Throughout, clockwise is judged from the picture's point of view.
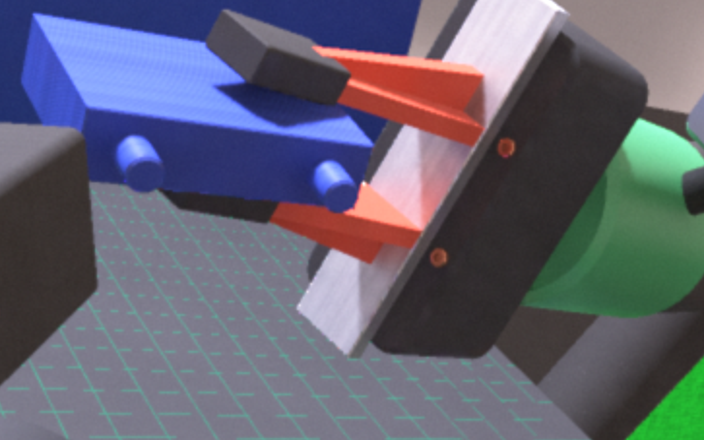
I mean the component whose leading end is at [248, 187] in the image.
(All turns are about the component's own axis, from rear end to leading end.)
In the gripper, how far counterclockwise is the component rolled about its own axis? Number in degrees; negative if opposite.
14.6

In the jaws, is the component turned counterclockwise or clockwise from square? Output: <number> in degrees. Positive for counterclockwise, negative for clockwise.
14.6
